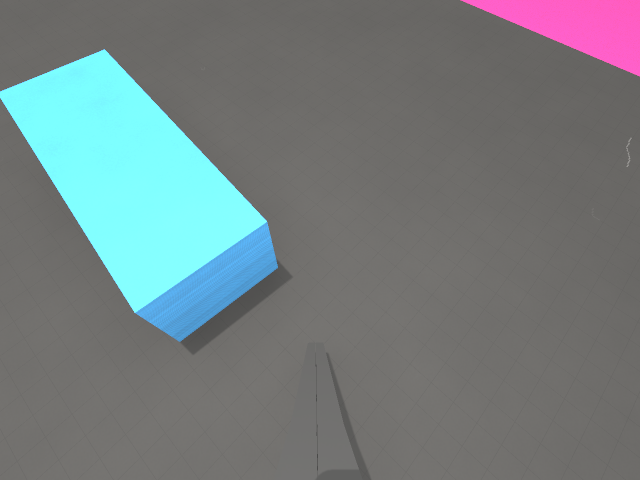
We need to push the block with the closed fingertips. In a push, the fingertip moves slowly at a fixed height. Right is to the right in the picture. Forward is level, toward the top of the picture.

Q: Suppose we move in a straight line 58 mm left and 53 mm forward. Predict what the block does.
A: It slides along with almost no turn.
